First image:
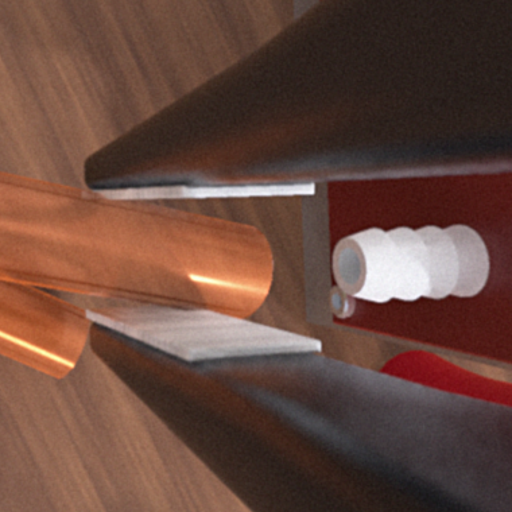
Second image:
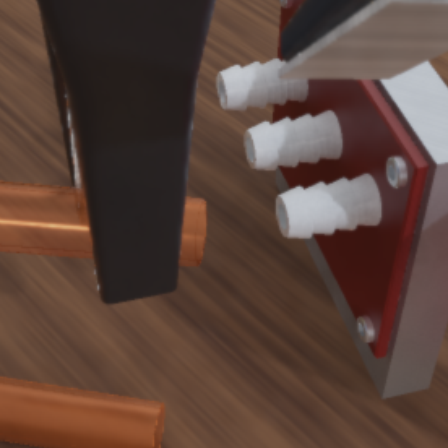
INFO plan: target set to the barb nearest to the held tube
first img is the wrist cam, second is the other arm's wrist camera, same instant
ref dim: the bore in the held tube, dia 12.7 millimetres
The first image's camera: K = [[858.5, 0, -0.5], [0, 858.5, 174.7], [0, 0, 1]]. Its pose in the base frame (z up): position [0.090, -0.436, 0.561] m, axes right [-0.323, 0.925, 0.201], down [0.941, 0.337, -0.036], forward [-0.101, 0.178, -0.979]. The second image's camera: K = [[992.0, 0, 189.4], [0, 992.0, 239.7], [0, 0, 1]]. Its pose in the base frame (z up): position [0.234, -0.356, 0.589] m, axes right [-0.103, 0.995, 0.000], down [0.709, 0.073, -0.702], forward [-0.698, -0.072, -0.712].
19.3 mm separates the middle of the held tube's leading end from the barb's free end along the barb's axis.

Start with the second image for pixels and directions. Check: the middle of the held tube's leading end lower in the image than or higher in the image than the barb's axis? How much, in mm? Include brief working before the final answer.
Leading end at [200, 232], barb at [282, 216]
Gap along the axis ≈ 19.3 mm
Pushed straight on, it lands at [282, 217]
Its miss has a component of 0.5 px down in the image
Scale that way ≈ 4.4 px/mm
Offset = 0.5 / 4.4 = 0.1 mm
=> Lower, 0.1 mm

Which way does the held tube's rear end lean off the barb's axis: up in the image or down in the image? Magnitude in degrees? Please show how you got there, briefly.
Leading end at [200, 232]
30 mm back along its center line: [66, 221]
If it were straight, that would be at [68, 258]
The difference has a component of 36.2 px up in the image
At about 4.57 px/mm, that's 36.2 / 4.57 = 7.9 mm
Its rear end leans asin(7.9 / 30) = 15° that way, so its leading end points down in the image
=> Up, 15°

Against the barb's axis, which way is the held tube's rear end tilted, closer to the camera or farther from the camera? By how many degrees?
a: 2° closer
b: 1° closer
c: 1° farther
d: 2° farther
d
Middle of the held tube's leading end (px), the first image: [242, 272]
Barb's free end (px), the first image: [349, 266]
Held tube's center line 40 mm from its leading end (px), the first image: [17, 228]
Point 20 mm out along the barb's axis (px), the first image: [238, 271]
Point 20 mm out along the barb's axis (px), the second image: [197, 232]
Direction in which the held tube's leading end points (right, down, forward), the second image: [0.99, 0.08, 0.14]
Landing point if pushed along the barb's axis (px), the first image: [349, 267]
